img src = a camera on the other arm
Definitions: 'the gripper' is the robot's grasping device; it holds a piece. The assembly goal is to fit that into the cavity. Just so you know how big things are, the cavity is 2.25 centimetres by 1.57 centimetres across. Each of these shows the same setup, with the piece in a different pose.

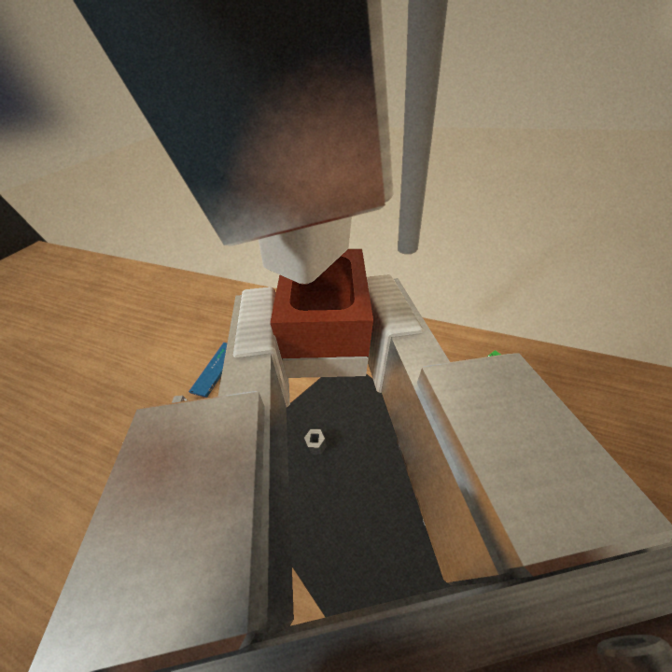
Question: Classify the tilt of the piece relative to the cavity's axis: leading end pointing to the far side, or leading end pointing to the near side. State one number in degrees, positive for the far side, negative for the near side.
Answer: 1
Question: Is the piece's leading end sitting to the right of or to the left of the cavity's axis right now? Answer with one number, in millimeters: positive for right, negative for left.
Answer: -3.1
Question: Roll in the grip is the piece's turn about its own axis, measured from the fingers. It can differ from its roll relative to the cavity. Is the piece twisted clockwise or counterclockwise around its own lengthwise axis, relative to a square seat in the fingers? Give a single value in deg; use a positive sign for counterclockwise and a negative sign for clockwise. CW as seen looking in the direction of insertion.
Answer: -31

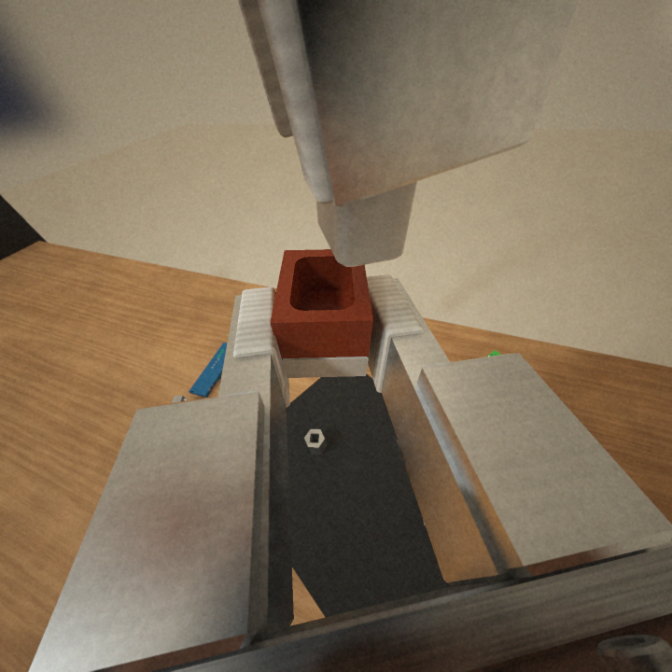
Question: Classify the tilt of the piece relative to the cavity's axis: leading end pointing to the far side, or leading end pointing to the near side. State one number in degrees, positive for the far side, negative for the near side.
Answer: 0
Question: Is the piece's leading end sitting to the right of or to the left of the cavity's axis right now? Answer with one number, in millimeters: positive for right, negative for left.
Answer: 8.2
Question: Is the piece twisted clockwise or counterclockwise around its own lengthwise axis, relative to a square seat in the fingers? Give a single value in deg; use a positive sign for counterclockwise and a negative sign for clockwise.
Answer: 0

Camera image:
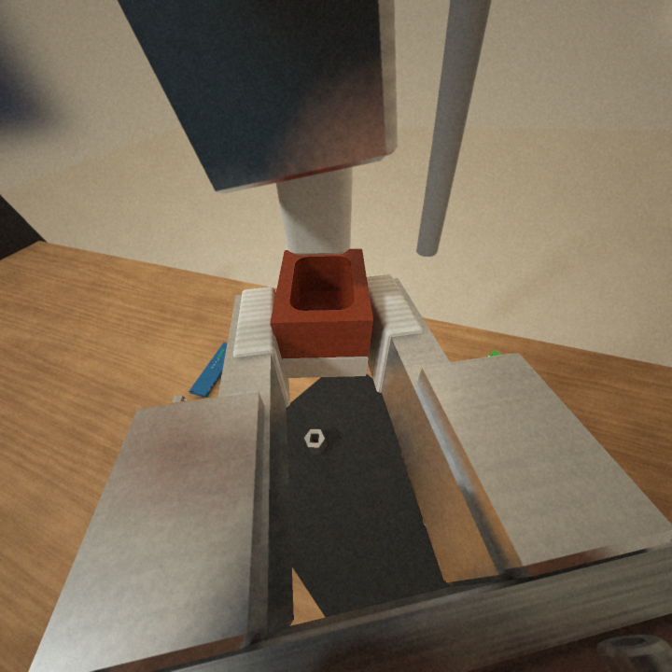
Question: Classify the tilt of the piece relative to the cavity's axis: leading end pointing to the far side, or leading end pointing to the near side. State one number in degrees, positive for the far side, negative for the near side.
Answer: 0
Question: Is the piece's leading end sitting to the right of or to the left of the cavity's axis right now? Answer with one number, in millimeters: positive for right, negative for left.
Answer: 0.2
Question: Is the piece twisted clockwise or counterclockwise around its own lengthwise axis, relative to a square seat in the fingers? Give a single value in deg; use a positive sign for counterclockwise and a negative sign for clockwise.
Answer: 5

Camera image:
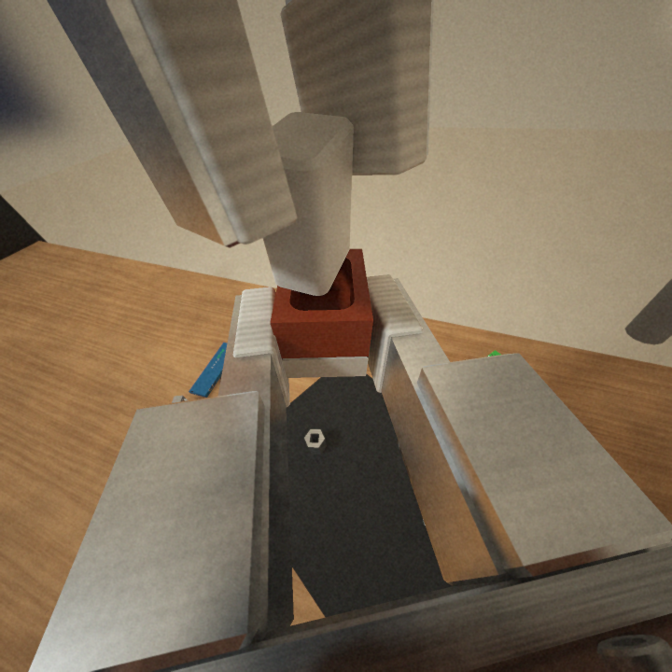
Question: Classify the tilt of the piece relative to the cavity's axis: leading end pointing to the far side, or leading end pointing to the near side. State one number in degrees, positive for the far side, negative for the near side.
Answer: 6
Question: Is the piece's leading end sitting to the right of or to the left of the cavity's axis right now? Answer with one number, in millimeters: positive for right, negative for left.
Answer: -1.8
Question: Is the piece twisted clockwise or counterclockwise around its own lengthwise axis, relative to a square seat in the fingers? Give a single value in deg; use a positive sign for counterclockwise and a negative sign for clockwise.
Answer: 27

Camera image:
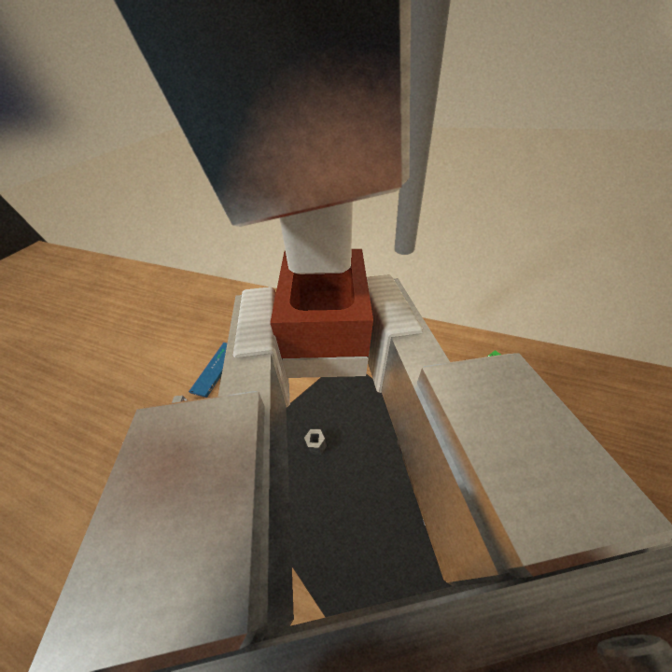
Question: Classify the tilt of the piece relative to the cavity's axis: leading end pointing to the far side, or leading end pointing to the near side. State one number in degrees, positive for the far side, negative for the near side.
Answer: 0
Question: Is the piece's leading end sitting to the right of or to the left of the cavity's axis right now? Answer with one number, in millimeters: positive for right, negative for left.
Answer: 0.0
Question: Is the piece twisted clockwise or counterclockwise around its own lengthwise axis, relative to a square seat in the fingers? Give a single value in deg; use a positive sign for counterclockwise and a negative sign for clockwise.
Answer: 0
